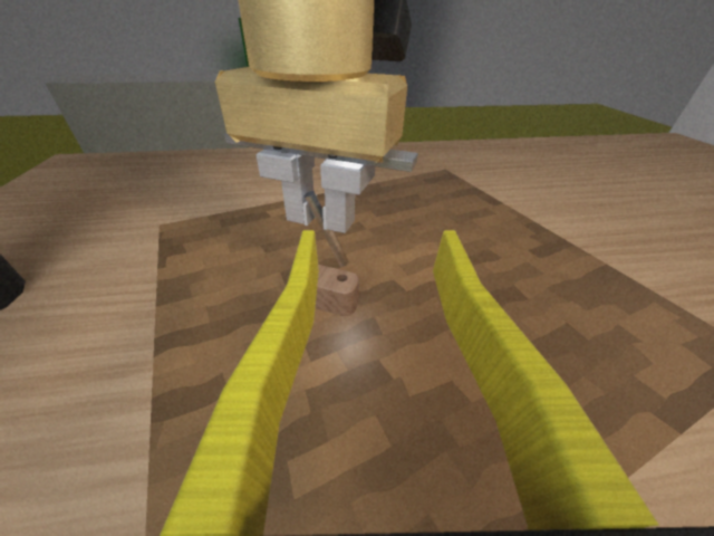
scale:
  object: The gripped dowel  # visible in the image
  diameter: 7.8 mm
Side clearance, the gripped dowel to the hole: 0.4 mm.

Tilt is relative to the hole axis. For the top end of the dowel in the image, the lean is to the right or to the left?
left
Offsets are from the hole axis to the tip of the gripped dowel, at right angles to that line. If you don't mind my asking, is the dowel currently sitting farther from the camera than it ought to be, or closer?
farther
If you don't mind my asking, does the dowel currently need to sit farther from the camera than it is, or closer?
closer
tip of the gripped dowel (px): [344, 263]
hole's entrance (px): [342, 278]
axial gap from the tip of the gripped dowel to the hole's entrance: 12 mm
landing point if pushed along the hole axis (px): [344, 274]
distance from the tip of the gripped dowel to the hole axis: 4 mm
